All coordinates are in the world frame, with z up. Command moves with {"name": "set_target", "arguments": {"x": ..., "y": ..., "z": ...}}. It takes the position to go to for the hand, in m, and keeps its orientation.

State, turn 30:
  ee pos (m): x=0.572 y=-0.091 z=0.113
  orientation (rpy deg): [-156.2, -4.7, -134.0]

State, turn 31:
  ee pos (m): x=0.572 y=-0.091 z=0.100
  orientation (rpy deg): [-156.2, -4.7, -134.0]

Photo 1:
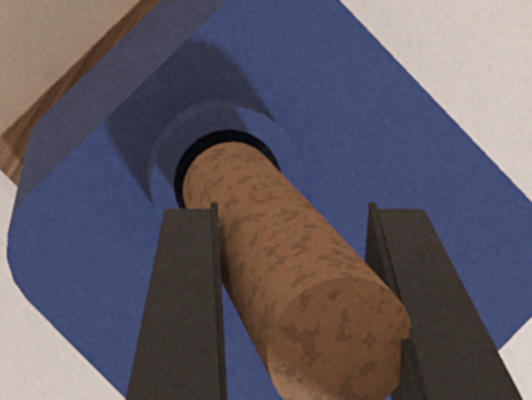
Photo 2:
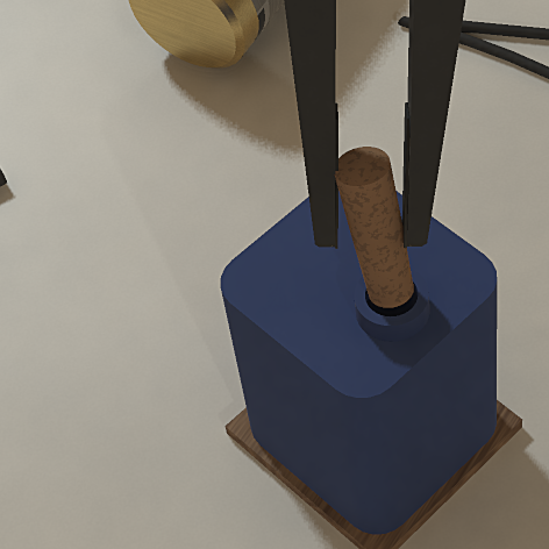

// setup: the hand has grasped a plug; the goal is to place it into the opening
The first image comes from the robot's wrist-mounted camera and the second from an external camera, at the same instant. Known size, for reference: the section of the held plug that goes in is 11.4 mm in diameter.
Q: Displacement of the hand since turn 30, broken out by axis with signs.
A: x=0.000 y=0.000 z=-0.013
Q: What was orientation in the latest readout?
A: [-156.2, -4.7, -134.0]
